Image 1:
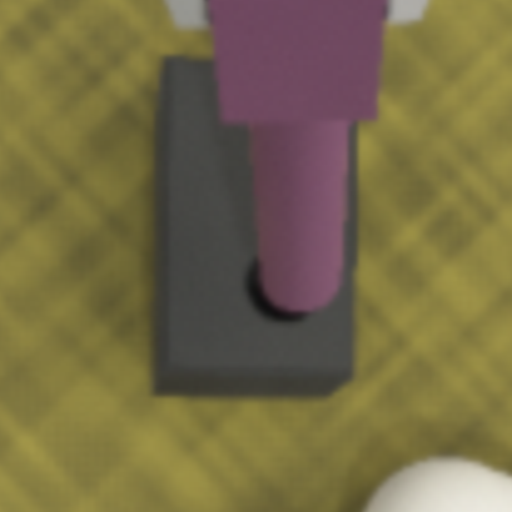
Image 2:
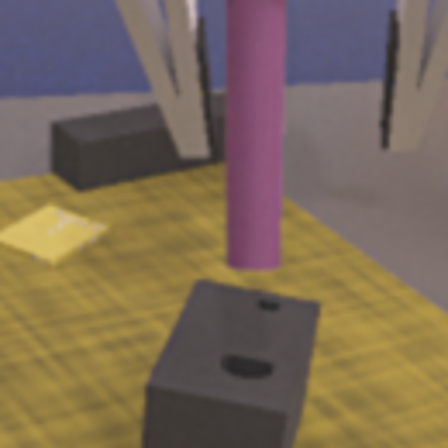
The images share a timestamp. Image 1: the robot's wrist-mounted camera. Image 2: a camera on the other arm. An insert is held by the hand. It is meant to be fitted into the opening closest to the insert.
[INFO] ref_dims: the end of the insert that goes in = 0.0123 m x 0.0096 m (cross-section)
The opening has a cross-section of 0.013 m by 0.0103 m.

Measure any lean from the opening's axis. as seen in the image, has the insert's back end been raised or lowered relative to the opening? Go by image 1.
it's been raised.

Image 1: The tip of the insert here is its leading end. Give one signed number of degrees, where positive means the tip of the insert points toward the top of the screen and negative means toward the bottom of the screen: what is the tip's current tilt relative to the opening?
-13

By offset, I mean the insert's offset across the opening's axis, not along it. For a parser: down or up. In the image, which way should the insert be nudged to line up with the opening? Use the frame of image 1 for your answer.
up

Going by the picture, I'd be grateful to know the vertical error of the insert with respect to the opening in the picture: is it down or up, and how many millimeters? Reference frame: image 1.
Down, 4.0 mm

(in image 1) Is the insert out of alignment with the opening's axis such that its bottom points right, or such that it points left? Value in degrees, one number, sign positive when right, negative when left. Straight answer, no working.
+8

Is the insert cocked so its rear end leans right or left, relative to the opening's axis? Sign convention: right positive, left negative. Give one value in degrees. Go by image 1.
-8

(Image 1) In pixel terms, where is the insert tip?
[301, 274]

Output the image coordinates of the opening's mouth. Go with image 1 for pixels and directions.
[284, 283]

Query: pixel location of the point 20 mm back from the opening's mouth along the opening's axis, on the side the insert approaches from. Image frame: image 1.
[300, 258]

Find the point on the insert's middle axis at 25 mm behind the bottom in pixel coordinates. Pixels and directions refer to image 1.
[300, 195]

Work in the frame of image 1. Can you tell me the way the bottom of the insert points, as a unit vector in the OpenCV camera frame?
[0.05, 0.26, 0.96]

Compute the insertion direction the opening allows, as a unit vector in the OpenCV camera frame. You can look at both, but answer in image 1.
[-0.10, 0.03, 0.99]

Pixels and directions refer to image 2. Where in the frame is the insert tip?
[253, 265]

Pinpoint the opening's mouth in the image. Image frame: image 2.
[247, 363]

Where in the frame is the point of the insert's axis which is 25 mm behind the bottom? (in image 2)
[254, 147]

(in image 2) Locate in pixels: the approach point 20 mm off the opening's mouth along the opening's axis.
[256, 287]

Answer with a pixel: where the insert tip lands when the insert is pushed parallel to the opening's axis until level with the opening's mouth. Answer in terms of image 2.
[239, 370]

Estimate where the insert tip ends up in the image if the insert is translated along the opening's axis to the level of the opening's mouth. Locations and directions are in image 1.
[278, 306]
